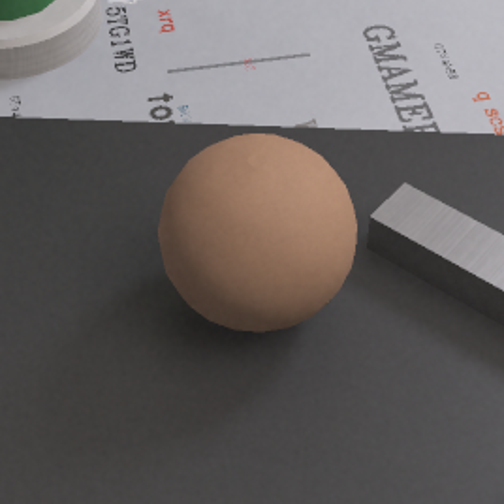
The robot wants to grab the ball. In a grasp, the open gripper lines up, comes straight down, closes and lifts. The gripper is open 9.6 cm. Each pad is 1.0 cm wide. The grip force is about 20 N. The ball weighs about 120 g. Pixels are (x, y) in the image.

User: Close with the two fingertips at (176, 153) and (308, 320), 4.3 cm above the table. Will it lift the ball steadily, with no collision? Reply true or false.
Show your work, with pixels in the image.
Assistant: Way in: clear.
The fingers overlap it by 3.0 cm from their tips.
Width at the pads: 7.0 cm
Once gripped, the pads press on it about 10° from head-on.
Weight: about 120 g
Center of mass: (257, 232), 0.9 cm horizontally from the middle of where it's gripped
The pads can hold that.
Answer: true
